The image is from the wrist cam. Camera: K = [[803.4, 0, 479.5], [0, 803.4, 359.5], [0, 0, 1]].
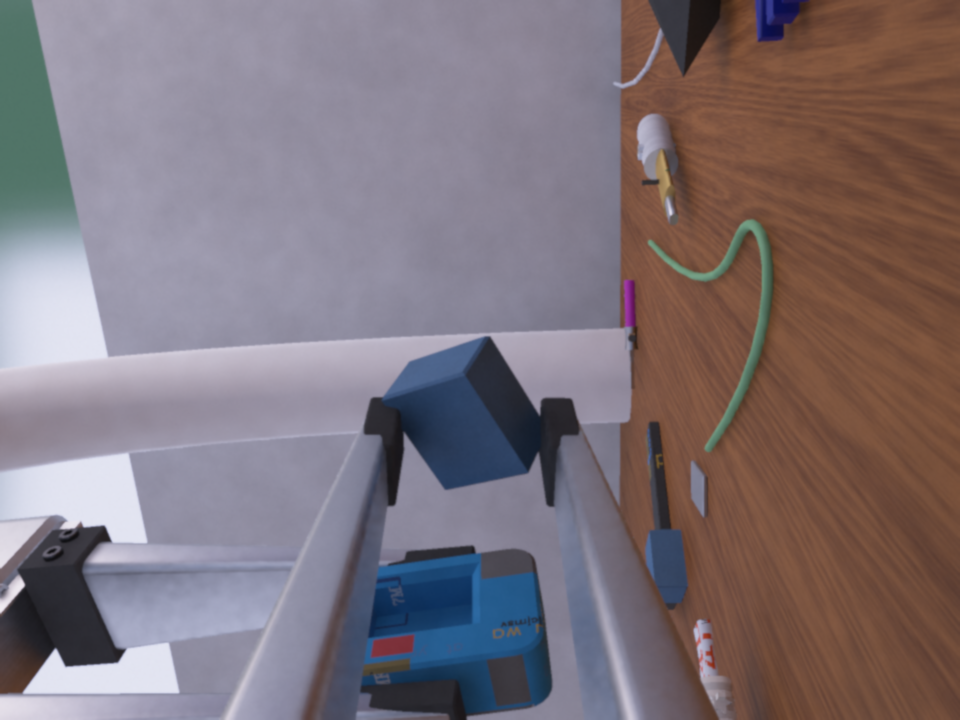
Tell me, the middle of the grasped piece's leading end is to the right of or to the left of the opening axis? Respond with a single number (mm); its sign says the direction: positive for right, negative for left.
+25

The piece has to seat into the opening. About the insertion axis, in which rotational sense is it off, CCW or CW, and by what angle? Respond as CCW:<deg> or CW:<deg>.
CW:25

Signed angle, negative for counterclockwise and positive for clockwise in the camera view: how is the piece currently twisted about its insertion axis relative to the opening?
25°

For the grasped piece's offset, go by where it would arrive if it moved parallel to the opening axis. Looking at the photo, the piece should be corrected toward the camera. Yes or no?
Yes

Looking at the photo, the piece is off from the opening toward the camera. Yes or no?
No

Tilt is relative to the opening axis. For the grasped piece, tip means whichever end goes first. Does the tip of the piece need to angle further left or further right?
Further left

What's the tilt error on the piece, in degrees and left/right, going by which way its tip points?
20° right

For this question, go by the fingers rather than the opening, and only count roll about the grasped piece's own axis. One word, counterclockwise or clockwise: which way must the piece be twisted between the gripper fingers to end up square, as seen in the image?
counterclockwise

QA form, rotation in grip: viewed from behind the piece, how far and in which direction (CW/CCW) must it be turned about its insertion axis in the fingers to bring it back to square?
25° CCW

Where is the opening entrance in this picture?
(416, 599)

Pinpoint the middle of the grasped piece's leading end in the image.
(497, 461)

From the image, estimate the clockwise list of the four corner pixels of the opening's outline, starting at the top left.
(367, 583), (471, 568), (470, 617), (358, 633)

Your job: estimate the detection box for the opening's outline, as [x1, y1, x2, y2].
[358, 568, 471, 633]

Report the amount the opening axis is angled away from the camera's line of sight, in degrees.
51°

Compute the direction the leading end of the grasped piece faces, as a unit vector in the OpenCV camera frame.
[0.50, 0.79, 0.36]

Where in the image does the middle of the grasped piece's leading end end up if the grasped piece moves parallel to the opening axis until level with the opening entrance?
(514, 553)
